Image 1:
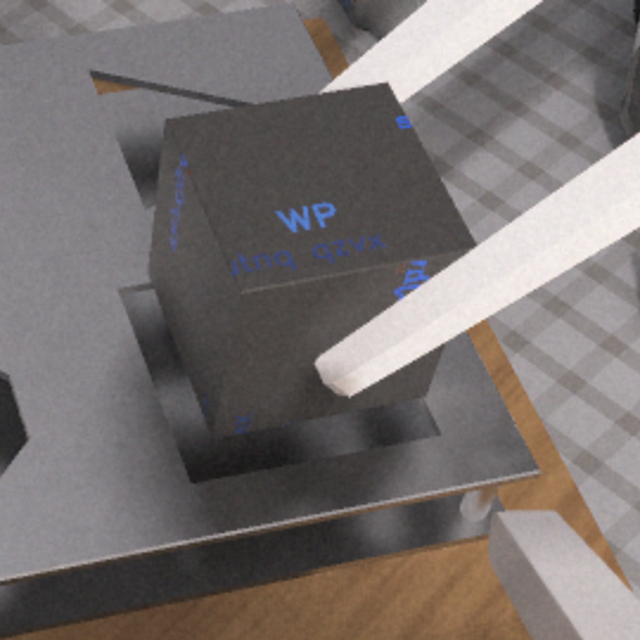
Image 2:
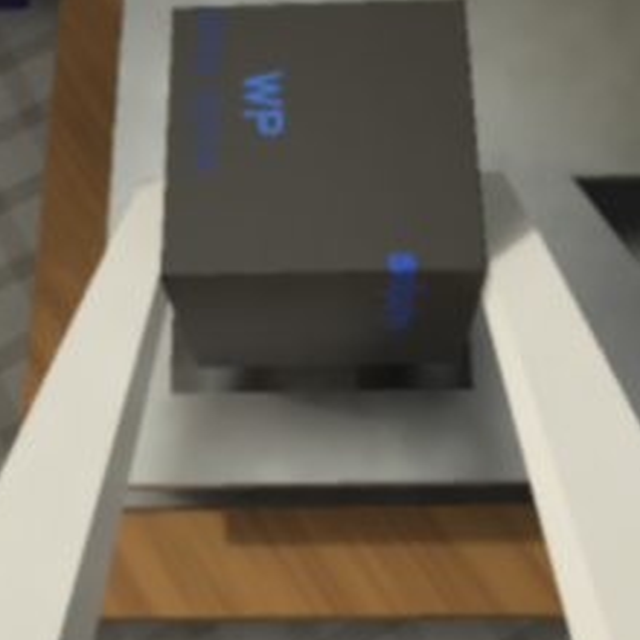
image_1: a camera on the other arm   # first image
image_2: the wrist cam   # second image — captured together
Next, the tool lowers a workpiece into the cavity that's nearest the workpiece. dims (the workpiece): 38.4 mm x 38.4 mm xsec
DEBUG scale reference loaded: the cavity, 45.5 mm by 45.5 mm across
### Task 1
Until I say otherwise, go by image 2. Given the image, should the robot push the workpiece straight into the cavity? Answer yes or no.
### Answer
Yes. It's lined up and straight, so push it straight in.
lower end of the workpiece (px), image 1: [283, 334]
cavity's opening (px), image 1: [274, 359]
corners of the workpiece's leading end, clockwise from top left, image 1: [147, 274], [347, 237], [425, 398], [212, 440]
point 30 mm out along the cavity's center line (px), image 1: [303, 238]
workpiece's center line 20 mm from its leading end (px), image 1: [301, 255]
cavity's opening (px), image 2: [318, 250]
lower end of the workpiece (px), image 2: [326, 244]
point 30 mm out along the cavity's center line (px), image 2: [314, 166]
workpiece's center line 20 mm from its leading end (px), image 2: [323, 187]
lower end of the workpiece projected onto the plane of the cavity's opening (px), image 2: [326, 256]
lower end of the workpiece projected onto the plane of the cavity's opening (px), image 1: [278, 353]
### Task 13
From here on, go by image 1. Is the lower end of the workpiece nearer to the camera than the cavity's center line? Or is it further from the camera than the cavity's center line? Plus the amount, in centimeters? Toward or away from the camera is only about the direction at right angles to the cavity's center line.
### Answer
0.17 cm further
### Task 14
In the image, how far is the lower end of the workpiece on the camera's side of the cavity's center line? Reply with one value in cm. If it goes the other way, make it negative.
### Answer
-0.17
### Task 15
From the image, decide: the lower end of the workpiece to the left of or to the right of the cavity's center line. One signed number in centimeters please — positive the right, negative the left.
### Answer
0.04
